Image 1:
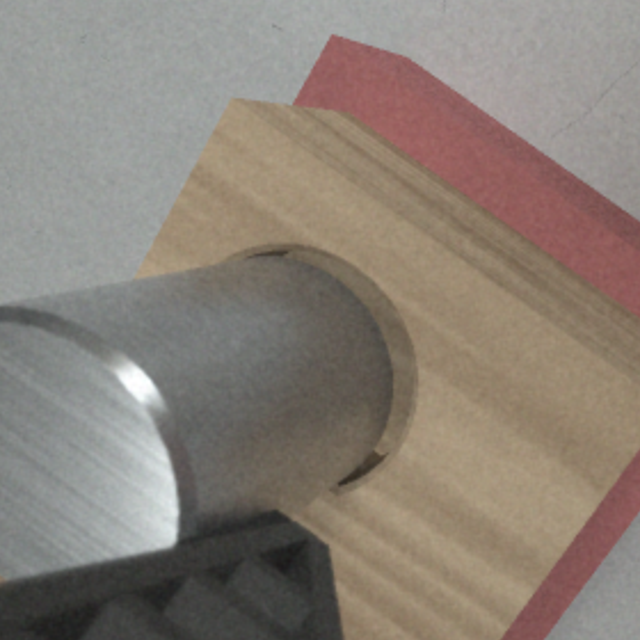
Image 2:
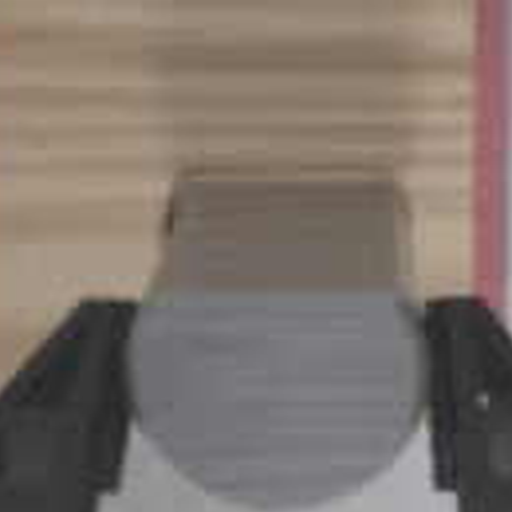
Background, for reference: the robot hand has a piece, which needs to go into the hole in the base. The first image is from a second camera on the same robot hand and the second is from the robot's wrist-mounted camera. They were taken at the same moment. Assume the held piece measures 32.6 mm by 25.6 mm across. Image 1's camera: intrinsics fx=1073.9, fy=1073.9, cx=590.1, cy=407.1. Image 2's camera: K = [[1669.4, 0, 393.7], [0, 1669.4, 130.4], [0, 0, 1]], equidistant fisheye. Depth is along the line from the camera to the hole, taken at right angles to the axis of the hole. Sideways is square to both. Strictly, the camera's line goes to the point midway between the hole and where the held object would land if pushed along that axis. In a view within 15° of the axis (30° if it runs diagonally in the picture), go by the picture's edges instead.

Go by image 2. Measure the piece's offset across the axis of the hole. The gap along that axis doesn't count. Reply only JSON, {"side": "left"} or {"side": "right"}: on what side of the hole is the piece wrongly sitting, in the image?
{"side": "right"}

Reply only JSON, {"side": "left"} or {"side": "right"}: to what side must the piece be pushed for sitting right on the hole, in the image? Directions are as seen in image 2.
{"side": "left"}

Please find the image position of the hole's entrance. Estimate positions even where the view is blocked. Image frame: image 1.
(292, 375)

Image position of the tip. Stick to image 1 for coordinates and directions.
(281, 375)

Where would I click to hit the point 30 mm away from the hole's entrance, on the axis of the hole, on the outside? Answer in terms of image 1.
(178, 426)

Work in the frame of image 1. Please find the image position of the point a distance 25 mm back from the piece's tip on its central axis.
(187, 416)

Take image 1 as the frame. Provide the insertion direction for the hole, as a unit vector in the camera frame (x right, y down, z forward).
[0.15, -0.22, 0.96]

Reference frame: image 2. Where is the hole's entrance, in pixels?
(285, 245)

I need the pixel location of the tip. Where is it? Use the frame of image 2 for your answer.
(290, 247)

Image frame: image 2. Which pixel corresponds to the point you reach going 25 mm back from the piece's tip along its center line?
(284, 300)

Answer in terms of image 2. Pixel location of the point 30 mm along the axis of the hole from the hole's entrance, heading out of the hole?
(277, 309)

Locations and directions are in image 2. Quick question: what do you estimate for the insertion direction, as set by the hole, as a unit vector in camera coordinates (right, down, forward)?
[-0.03, -0.19, 0.98]

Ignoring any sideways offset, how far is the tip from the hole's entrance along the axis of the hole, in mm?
1.7 mm

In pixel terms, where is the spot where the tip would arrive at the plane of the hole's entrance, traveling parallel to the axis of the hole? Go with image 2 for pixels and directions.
(291, 243)

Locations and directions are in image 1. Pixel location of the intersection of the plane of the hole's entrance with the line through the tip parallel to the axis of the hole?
(287, 373)

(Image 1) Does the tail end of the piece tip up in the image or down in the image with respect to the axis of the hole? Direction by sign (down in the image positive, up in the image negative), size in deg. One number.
0
